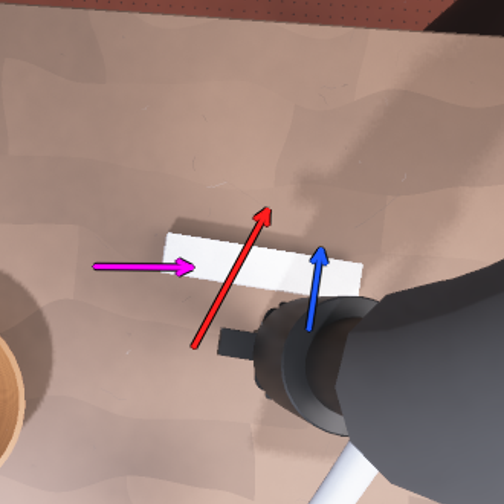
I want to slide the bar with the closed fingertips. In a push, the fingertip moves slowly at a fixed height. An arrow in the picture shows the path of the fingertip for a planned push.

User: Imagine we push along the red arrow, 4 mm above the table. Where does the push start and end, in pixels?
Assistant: From (193, 346) to (267, 210)

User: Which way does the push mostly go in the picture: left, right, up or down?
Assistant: up

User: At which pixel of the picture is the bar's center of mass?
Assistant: (259, 268)

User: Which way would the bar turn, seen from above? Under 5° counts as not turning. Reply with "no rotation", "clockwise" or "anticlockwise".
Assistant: clockwise
